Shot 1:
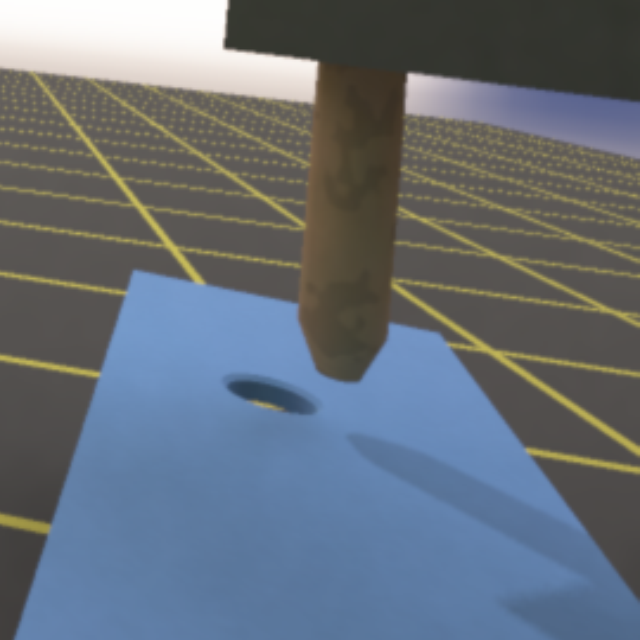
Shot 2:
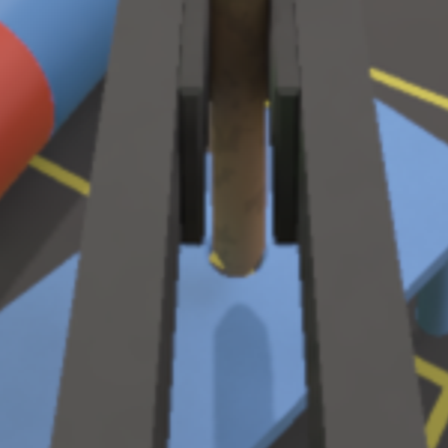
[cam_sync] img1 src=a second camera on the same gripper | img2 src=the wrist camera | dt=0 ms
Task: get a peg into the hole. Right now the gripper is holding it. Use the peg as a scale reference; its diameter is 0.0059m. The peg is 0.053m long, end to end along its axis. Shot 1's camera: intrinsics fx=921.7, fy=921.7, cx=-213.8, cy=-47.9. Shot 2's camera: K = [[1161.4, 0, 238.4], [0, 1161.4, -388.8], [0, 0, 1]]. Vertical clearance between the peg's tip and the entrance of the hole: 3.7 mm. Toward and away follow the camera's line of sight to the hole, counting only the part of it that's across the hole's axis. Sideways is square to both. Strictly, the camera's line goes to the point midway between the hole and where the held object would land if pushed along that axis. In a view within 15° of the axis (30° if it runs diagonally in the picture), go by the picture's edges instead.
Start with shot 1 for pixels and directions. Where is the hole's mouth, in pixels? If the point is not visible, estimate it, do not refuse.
[271, 392]

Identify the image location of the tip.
[337, 374]

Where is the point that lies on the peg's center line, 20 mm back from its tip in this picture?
[358, 111]

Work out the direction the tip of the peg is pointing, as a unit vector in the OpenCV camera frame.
[-0.10, 0.99, -0.04]

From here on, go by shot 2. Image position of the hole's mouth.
[236, 250]

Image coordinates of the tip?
[238, 266]

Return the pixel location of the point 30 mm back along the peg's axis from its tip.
[238, 40]

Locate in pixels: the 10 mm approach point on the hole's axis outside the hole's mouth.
[236, 182]

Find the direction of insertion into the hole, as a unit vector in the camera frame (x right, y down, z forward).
[0.00, 0.94, 0.33]

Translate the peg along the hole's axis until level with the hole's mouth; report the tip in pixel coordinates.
[238, 292]

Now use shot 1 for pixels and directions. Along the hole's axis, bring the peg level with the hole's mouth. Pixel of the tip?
[334, 424]

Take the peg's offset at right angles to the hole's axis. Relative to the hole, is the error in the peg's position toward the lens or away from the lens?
Toward the lens

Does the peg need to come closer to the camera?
No.
